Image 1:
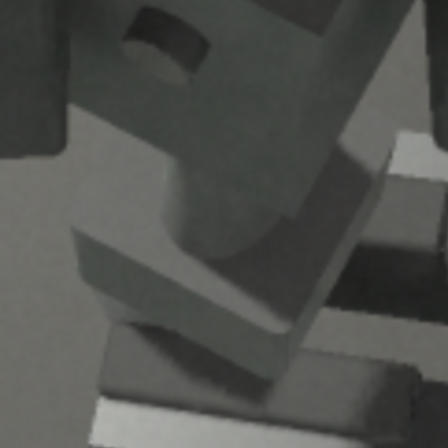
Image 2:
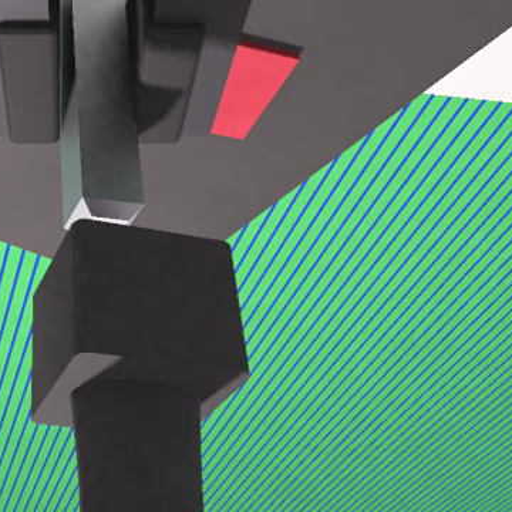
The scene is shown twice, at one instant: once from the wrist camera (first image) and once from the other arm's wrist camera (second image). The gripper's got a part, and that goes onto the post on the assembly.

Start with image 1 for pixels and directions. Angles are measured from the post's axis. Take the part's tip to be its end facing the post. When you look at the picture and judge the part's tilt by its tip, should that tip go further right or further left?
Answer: The tip should go further right.
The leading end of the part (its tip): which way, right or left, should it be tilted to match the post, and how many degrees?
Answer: Right, 5°
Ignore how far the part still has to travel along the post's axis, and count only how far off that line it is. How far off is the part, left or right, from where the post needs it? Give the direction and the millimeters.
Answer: 7 mm right
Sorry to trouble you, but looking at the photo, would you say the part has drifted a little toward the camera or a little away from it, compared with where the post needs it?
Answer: toward
